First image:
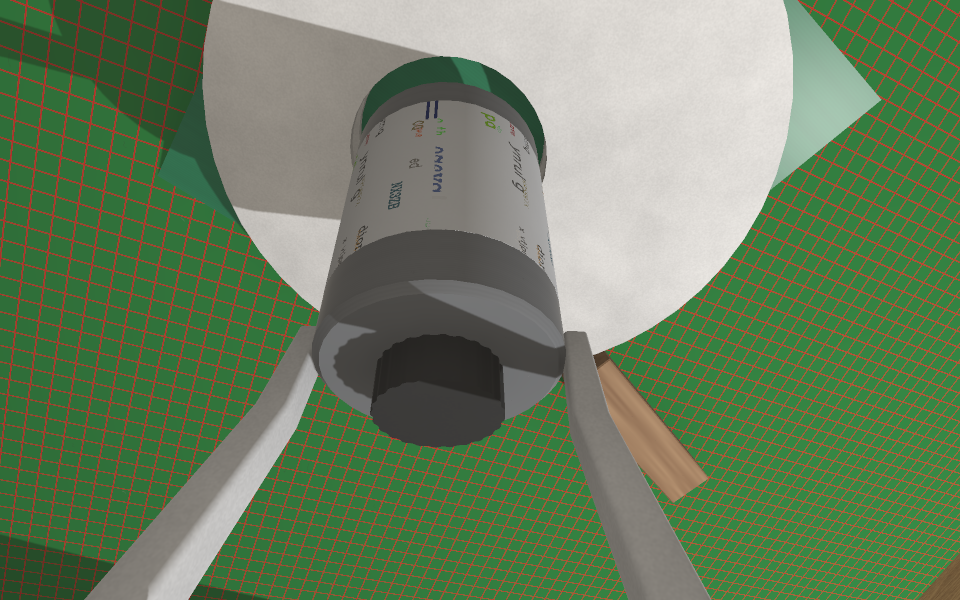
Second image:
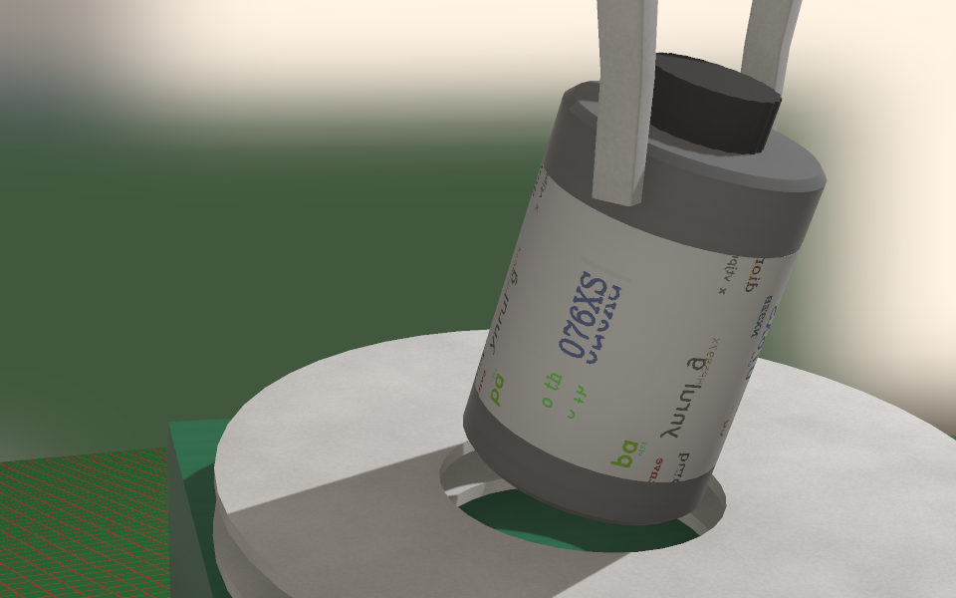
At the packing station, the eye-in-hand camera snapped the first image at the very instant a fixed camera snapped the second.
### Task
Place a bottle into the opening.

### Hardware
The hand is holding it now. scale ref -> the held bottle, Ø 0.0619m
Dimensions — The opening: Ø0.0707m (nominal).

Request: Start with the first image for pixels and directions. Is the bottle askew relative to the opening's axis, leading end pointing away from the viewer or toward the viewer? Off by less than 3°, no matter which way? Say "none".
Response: Toward

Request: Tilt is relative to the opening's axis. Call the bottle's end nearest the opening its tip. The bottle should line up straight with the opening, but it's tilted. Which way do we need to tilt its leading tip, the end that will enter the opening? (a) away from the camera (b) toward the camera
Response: a

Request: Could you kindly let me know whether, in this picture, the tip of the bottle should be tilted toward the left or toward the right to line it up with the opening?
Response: The tip should be tilted toward the right.

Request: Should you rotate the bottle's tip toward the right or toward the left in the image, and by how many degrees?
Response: Toward the right, 6°

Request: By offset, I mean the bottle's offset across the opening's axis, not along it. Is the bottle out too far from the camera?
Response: No

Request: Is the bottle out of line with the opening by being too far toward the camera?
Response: Yes
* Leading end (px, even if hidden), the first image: (448, 164)
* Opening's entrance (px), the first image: (448, 161)
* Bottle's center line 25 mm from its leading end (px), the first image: (446, 210)
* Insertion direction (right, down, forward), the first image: [0.05, -0.60, 0.80]
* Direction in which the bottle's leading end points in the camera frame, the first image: [-0.01, -0.75, 0.66]
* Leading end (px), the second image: (581, 457)
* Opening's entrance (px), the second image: (582, 482)
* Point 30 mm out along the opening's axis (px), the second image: (594, 369)
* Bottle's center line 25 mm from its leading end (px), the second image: (612, 368)
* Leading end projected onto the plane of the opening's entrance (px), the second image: (579, 480)
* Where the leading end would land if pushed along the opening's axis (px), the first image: (449, 157)
